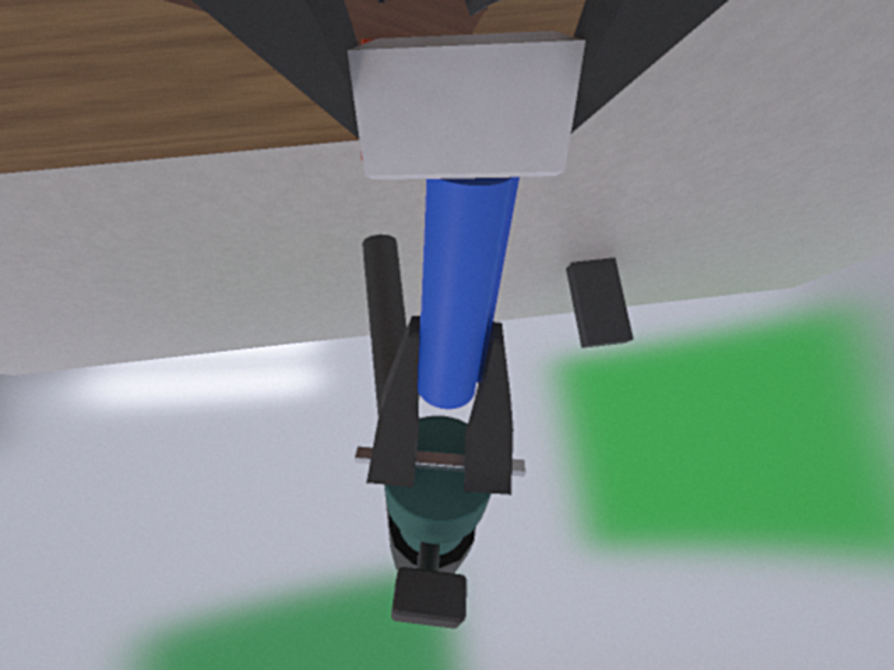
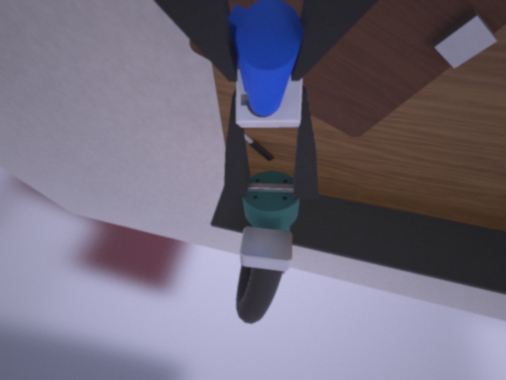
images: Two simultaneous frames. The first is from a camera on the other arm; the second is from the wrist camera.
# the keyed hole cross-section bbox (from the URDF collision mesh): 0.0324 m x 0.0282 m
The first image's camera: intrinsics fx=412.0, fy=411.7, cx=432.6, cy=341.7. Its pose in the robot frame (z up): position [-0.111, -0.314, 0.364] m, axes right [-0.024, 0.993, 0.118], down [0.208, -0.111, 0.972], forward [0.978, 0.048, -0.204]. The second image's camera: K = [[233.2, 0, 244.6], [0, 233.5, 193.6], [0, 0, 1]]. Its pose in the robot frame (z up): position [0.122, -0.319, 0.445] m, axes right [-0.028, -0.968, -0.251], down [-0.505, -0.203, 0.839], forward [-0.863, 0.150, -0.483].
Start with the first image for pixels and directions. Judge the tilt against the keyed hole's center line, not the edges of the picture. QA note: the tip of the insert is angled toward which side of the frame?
Right
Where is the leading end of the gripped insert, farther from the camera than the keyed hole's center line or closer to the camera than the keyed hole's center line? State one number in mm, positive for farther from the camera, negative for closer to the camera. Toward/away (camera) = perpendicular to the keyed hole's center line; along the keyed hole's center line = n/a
-0.5
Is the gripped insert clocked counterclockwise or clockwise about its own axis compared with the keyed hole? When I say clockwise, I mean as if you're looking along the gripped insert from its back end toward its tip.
Clockwise
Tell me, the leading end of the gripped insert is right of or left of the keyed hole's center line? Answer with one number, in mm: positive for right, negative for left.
-2.1
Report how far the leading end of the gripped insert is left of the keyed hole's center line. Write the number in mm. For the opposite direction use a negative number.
2.1
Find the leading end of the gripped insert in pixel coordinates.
[469, 170]
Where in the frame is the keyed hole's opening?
[476, 160]
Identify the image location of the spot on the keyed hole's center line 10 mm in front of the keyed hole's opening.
[475, 193]
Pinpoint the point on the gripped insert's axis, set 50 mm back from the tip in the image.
[455, 306]
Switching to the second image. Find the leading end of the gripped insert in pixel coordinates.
[265, 98]
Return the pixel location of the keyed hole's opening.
[263, 99]
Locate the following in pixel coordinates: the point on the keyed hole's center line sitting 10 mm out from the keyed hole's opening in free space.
[261, 96]
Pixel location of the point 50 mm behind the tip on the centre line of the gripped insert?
[266, 76]
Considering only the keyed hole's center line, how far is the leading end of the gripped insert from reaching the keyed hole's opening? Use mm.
3.0 mm
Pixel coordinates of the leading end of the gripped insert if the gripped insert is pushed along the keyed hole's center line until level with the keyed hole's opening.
[265, 99]
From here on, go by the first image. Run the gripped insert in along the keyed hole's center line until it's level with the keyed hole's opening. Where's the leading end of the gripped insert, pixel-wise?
[469, 160]
